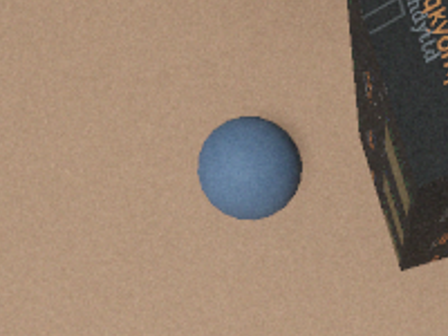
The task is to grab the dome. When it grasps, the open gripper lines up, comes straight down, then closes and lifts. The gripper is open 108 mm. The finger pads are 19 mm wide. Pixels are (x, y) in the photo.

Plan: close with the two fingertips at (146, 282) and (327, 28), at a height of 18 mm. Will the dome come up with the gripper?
No.
